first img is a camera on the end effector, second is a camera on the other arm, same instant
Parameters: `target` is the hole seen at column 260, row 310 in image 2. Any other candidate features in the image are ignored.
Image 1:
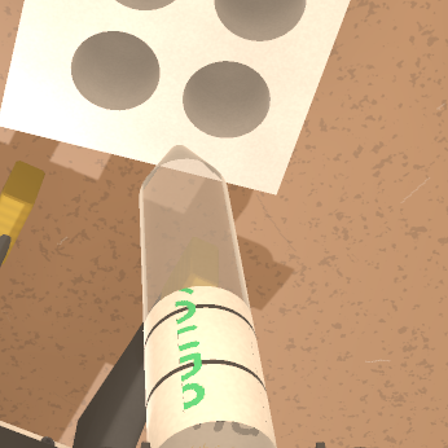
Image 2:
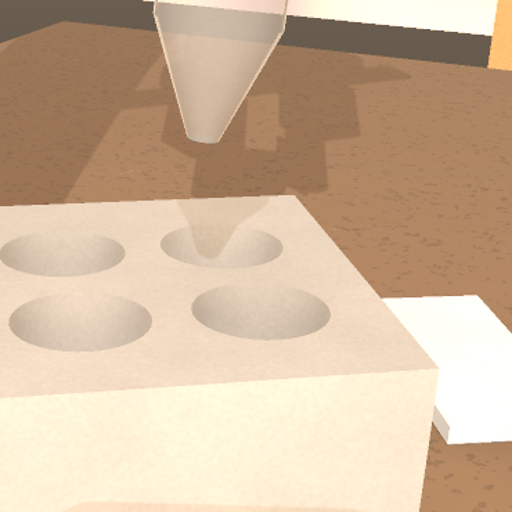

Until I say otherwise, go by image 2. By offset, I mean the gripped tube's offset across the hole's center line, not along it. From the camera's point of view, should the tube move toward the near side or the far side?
Toward the far side.
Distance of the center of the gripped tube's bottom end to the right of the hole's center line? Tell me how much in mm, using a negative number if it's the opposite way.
-9.8
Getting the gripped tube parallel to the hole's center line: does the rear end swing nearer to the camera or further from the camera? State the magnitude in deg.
Nearer, 3 degrees
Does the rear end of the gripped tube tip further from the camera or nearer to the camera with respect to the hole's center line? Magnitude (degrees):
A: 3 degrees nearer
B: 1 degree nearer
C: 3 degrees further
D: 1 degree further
C
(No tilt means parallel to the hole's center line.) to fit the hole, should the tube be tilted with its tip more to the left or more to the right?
right
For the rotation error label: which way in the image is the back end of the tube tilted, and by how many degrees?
Right, 6°
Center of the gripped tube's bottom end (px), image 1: (179, 153)
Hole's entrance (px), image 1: (226, 100)
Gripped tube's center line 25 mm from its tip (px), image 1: (186, 223)
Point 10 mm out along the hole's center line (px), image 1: (226, 120)
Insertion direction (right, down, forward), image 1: [0.00, -0.42, 0.91]
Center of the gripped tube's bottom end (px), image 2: (203, 138)
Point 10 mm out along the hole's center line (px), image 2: (264, 249)
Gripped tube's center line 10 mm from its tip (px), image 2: (212, 67)
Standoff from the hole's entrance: 27.6 mm
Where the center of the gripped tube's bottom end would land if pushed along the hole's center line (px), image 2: (197, 316)
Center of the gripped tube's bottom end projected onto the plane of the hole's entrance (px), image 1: (185, 93)
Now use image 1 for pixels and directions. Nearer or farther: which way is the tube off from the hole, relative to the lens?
Nearer
